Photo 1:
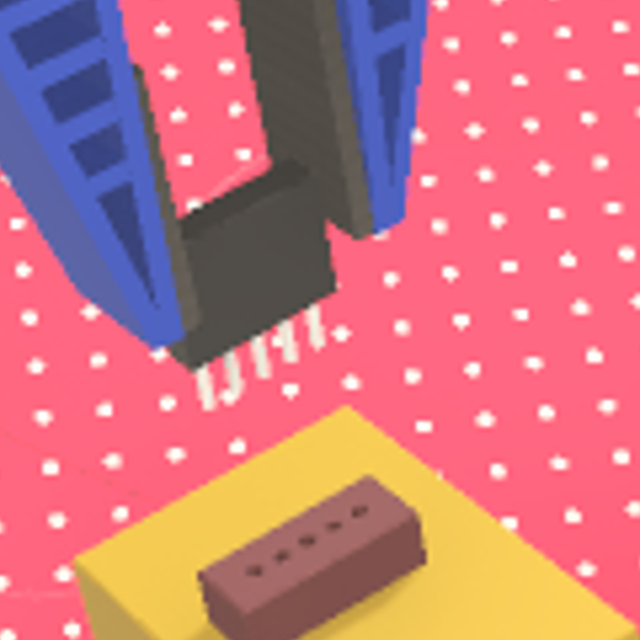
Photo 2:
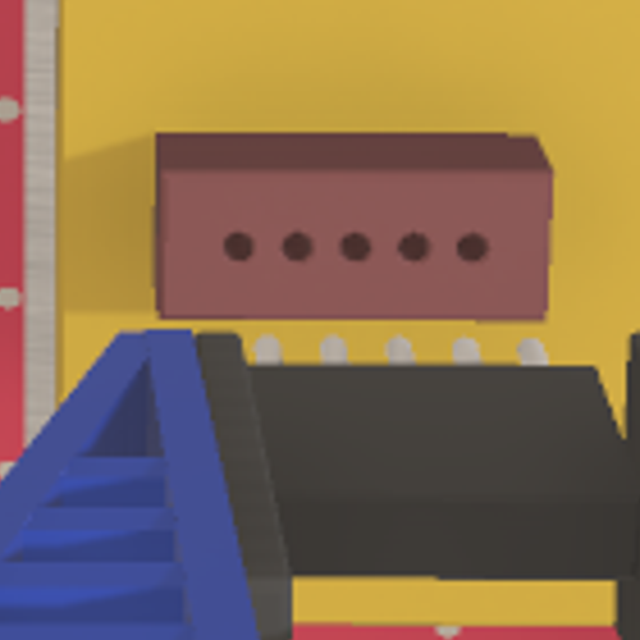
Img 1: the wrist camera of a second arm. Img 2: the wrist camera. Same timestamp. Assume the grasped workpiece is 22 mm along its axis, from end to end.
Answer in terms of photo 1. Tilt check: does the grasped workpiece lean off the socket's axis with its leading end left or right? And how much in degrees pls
Left, 0.3°

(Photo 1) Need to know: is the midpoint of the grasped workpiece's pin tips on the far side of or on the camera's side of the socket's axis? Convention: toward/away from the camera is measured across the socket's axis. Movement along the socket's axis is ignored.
Far side

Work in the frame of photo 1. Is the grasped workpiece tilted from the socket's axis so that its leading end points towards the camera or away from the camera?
Away
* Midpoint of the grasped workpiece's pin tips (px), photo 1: (264, 374)
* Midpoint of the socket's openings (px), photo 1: (307, 540)
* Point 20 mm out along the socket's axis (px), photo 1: (277, 398)
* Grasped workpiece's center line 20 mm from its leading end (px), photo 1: (232, 221)
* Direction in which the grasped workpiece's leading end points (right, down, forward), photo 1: [0.18, 0.70, 0.69]
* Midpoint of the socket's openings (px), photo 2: (355, 248)
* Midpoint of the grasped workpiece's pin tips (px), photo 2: (398, 348)
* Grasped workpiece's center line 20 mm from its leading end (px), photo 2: (438, 518)
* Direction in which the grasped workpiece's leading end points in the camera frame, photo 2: [0.02, -0.32, 0.95]
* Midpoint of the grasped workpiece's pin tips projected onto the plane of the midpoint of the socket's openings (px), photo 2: (359, 212)
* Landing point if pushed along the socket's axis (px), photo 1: (296, 529)

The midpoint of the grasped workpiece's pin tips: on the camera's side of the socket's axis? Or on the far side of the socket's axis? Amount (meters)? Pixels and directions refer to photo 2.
Camera's side, 0.0022 m
